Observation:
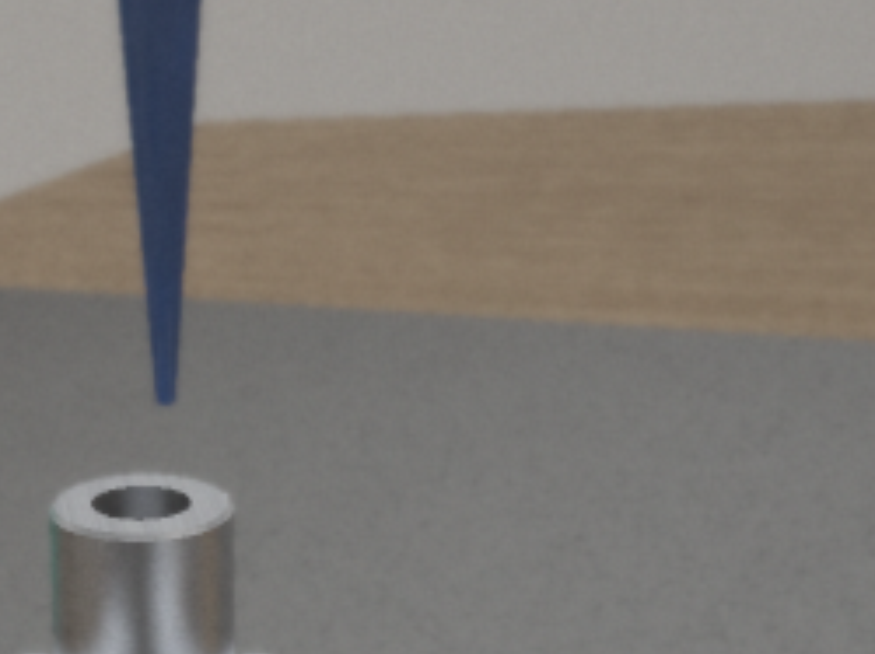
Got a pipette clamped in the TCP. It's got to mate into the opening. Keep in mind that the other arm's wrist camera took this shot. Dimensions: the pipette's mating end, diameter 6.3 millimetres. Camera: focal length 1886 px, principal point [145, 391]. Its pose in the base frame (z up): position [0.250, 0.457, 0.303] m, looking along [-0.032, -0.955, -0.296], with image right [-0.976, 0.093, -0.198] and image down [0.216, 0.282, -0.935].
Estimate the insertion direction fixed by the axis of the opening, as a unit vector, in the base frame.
[0.18, 0.00, -0.98]

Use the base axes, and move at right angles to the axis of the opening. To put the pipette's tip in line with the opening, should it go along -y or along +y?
-y

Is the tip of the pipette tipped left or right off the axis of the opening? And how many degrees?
0 degrees

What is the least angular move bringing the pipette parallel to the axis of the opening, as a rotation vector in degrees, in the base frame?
[0, 0, 0]

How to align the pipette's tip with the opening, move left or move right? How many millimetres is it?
Left, 2 mm

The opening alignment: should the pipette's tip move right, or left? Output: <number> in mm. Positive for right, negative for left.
-2

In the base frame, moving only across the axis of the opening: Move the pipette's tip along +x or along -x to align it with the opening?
+x

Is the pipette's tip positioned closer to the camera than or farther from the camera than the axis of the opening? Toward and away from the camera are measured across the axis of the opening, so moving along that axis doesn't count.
Closer
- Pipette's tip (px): [165, 402]
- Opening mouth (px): [141, 502]
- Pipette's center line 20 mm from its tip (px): [160, 75]
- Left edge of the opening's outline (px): [91, 503]
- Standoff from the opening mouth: 9 mm
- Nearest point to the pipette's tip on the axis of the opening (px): [138, 370]
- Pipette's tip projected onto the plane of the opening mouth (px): [168, 541]
